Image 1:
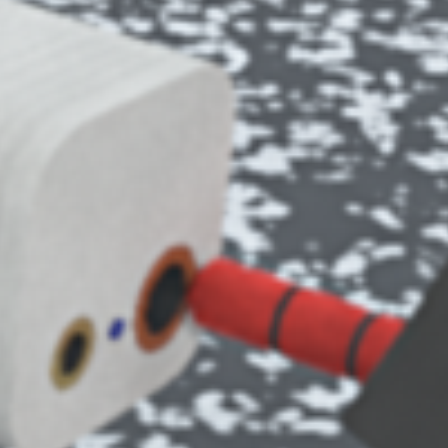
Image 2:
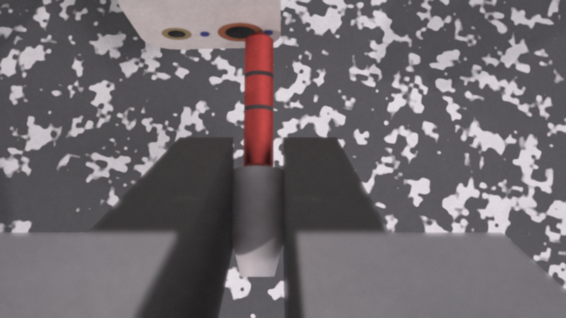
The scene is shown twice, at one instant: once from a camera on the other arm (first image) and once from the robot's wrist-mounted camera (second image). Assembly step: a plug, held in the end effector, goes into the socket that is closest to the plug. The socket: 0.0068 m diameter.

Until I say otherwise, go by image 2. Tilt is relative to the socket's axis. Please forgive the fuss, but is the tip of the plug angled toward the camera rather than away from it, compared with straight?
No

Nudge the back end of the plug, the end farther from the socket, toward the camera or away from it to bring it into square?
Away from it

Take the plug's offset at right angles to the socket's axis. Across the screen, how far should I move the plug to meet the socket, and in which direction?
4.2 mm to the left
